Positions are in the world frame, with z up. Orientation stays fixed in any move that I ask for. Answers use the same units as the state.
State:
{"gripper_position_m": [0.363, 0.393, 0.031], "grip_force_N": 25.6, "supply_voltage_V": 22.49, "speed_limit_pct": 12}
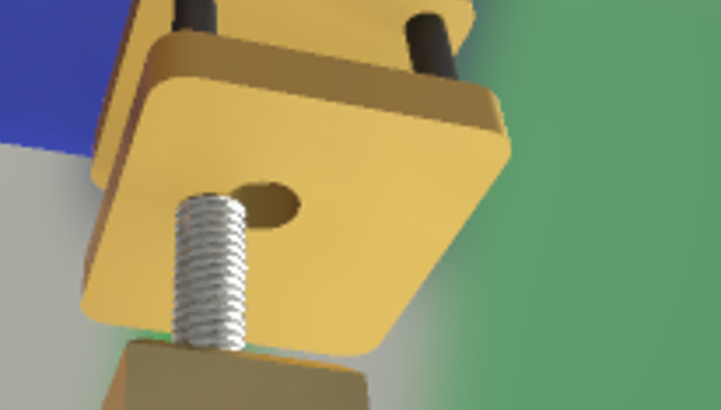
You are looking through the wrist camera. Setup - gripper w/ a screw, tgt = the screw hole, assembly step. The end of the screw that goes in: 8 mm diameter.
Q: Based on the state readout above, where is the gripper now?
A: [0.363, 0.393, 0.031]
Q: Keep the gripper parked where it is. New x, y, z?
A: [0.363, 0.393, 0.031]
